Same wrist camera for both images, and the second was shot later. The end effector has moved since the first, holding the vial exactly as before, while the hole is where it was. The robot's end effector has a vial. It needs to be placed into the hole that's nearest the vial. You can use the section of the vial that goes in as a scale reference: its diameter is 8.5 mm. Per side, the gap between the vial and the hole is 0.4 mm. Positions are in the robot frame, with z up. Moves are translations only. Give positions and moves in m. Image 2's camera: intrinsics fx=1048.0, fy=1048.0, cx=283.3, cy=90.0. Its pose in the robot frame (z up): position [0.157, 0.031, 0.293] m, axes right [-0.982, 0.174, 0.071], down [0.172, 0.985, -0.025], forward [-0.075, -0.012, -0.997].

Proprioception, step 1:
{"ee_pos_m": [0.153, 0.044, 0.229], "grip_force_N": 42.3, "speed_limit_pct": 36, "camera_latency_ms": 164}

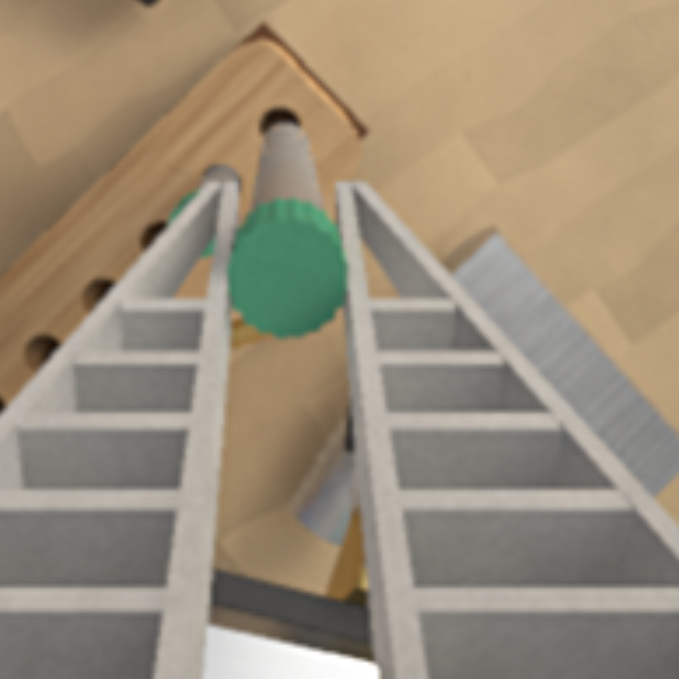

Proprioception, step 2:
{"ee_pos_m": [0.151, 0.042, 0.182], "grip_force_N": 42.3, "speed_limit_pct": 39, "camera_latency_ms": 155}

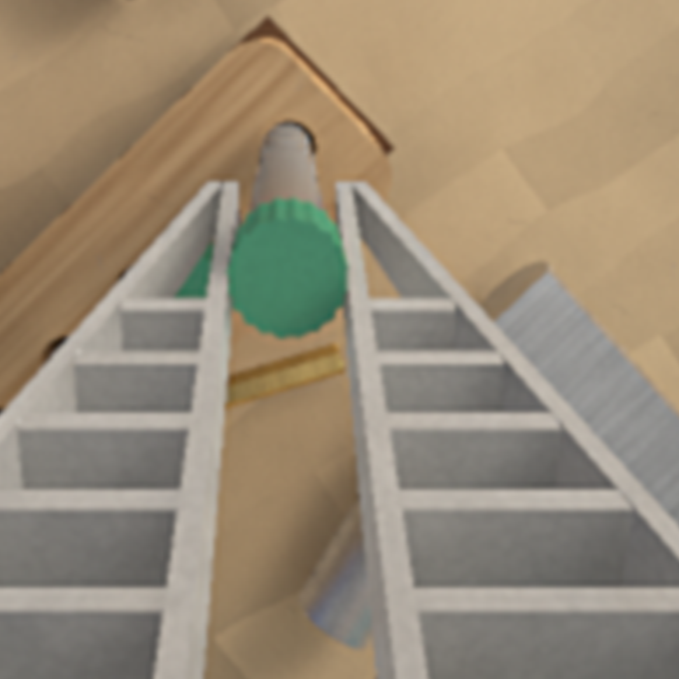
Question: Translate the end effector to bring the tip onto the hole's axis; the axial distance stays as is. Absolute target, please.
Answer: [0.150, 0.042, 0.182]
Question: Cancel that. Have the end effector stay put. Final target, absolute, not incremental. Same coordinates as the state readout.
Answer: [0.151, 0.042, 0.182]
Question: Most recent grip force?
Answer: 42.3 N
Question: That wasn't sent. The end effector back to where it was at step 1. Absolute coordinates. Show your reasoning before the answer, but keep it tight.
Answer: Now at [0.151, 0.042, 0.182]
Move by [0.002, 0.002, 0.047]
x: 0.151 + 0.002 = 0.153
y: 0.042 + 0.002 = 0.044
z: 0.182 + 0.047 = 0.229
So: [0.153, 0.044, 0.229]
